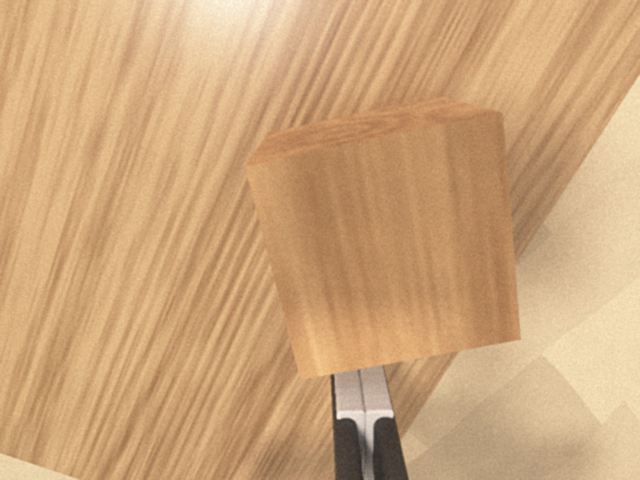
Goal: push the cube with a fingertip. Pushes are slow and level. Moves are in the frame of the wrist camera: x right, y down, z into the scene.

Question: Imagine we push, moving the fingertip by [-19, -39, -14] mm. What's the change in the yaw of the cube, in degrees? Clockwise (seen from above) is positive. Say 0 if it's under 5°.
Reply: 41
